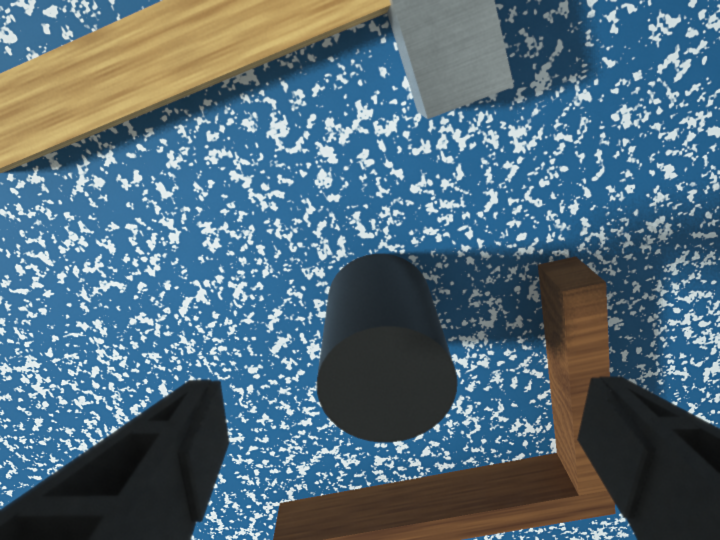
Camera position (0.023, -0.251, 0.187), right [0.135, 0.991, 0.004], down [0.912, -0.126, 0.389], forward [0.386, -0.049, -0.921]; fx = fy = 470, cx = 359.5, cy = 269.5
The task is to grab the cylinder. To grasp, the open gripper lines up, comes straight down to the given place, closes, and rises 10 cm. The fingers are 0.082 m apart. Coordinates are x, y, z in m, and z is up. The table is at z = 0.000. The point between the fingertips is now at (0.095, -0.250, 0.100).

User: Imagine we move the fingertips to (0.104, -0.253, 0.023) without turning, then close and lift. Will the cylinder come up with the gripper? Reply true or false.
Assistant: true
